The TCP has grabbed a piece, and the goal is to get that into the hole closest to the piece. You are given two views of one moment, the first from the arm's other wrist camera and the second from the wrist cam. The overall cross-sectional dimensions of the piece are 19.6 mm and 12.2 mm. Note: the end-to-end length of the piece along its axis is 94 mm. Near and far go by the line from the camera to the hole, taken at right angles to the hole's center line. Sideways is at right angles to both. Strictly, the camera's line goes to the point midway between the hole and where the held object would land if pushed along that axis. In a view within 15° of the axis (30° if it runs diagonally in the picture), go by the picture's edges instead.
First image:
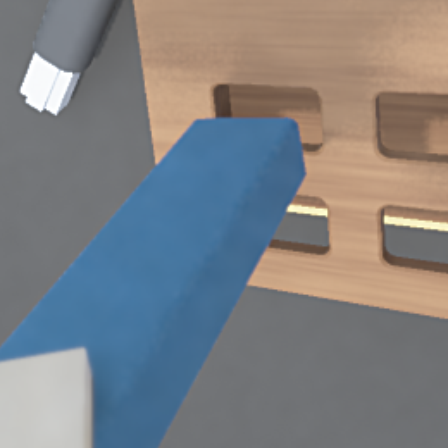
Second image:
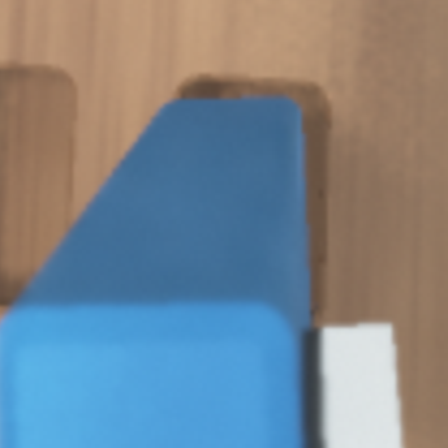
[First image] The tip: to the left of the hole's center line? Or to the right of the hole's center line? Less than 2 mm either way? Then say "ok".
ok

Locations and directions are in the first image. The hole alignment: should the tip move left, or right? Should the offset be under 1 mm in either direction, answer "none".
none
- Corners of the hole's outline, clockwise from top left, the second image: (179, 79), (325, 87), (317, 328), (169, 318)
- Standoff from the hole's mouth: 10.1 mm
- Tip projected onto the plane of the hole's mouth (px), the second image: (238, 201)
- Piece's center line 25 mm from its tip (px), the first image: (202, 214)
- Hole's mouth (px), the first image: (265, 118)
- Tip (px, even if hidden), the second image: (233, 218)

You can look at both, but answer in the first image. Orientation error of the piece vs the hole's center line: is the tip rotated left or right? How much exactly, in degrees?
0°

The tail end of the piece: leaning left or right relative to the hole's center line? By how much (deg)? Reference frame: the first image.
0°
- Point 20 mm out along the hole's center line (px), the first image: (232, 167)
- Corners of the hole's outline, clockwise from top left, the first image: (210, 84), (318, 89), (322, 154), (217, 144)
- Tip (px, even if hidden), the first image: (249, 146)
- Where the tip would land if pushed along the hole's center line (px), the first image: (265, 122)
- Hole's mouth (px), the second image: (247, 202)
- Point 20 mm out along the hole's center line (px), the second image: (238, 237)

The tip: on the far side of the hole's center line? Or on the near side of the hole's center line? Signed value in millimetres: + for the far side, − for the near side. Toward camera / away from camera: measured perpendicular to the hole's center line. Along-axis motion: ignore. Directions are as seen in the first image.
0.7

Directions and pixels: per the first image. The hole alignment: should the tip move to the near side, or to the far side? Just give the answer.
Near side

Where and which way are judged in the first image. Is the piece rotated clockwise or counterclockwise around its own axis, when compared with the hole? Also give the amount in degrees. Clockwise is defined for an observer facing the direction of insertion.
5° counterclockwise
